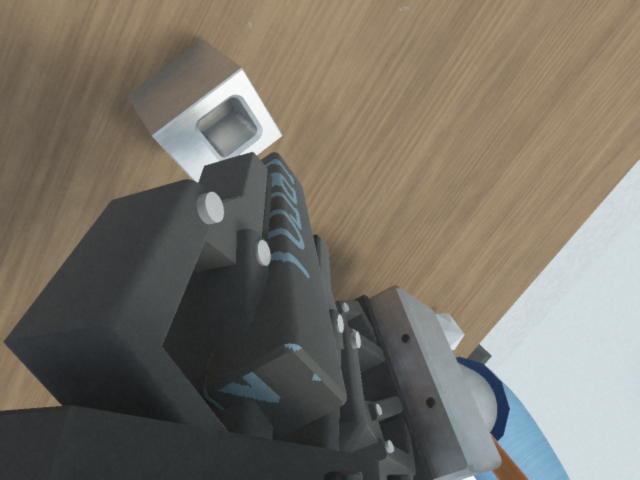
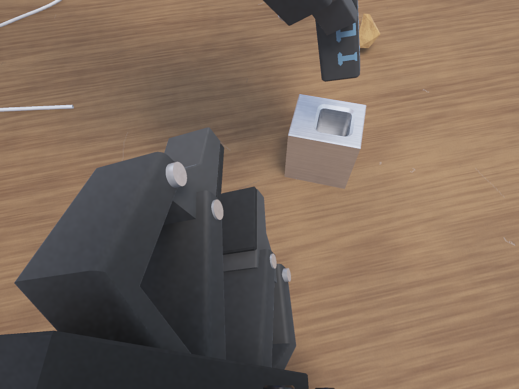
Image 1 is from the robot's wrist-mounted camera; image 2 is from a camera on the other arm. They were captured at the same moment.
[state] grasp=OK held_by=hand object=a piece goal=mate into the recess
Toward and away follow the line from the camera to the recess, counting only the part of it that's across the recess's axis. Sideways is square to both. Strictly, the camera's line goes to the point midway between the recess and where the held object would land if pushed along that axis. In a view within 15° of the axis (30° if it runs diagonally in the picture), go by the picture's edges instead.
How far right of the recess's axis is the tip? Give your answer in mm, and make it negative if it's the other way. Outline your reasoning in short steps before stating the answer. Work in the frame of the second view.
Tip at (341, 73), recess at (334, 120)
Gap along the axis ≈ 33.9 mm
Pushed straight in, it lands at (329, 124)
Its miss has a component of 4.2 px left
Scale that way ≈ 1.84 px/mm
Offset = 4.2 / 1.84 = 2.3 mm
So: -2.3

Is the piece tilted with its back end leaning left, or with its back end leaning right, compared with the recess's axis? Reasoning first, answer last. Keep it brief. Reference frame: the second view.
Tip at (341, 73)
10 mm back along its center line: (339, 51)
If it were straight, that would be at (345, 55)
The difference has a component of 6.9 px left
At about 2.3 px/mm, that's 6.9 / 2.3 = 3.0 mm
Its back end leans asin(3.0 / 10) = 17° that way, so its tip points right
So: Left

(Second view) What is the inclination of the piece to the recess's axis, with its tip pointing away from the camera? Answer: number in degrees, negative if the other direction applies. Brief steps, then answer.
If it were straight, the piece would be seen about 51° from end-on
It's seen about 71° from end-on
Its back end leans 71 - 51 = 20° away from the camera, so its tip points towards the camera
So: -20

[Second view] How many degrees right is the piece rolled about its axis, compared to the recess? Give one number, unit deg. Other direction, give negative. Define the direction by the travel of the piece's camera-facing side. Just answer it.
3

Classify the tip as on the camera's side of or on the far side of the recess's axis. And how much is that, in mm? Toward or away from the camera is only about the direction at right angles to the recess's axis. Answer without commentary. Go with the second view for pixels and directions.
Camera's side, 3.7 mm

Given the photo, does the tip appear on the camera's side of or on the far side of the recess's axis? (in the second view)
Camera's side

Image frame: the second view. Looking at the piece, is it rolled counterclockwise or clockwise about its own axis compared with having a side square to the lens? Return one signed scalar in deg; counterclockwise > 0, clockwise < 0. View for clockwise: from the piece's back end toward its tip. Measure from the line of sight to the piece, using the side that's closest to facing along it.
-4
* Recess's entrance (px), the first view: (230, 130)
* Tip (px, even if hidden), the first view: (269, 183)
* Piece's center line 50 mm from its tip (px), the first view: (273, 273)
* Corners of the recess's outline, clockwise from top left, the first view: (196, 126), (237, 95), (261, 133), (224, 162)
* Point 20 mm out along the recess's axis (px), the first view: (252, 152)
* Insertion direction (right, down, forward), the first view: [-0.51, -0.56, 0.65]
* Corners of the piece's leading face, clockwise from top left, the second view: (326, 70), (358, 66), (358, 77), (323, 82)
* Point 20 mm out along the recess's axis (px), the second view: (341, 92)
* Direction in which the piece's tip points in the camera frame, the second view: [0.21, 0.78, 0.58]
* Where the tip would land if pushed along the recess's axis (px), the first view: (230, 141)

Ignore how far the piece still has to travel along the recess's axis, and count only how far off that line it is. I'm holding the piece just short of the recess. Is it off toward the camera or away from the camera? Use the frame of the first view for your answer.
It's off away from the camera.

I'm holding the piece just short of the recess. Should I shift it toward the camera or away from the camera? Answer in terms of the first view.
I should shift it toward the camera.
